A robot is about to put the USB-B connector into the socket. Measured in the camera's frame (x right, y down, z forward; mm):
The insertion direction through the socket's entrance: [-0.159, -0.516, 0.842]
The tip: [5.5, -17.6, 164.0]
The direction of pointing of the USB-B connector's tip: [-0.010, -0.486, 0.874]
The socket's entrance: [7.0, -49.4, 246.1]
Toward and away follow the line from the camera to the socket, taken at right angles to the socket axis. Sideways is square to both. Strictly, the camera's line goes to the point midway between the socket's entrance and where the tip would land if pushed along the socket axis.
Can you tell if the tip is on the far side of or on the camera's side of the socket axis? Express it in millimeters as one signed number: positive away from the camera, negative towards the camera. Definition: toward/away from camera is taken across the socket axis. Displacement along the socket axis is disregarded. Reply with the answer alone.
-21
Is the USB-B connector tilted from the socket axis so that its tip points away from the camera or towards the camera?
Away
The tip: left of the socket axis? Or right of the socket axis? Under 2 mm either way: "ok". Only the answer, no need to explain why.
Left
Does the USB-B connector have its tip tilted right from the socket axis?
Yes
